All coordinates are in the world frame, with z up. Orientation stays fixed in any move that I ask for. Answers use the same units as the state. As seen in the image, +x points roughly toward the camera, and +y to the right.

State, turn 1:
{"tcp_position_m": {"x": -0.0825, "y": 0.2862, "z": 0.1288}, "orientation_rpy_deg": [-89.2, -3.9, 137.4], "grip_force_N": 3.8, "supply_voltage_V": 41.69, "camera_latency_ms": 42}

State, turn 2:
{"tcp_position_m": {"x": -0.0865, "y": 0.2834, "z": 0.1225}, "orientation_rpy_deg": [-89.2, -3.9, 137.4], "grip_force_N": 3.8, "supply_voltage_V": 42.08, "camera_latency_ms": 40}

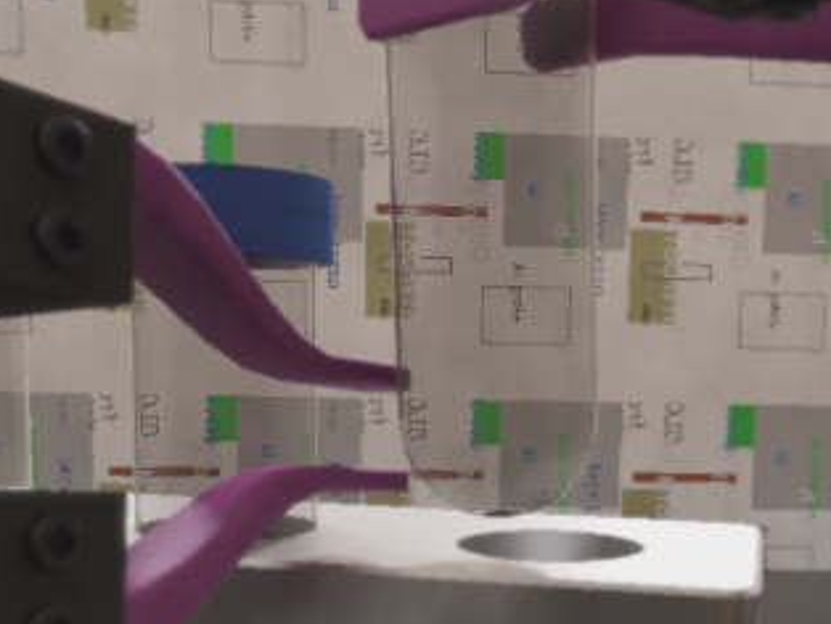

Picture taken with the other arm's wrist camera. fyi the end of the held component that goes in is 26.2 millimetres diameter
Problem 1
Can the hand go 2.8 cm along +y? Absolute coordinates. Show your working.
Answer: Now at {"x": -0.0865, "y": 0.2834, "z": 0.1225}
Move by {"x": 0.0000, "y": 0.0280, "z": 0.0000}
x: -0.0865 + 0.0000 = -0.0865
y: 0.2834 + 0.0280 = 0.3114
z: 0.1225 + 0.0000 = 0.1225
=> {"x": -0.0865, "y": 0.3114, "z": 0.1225}
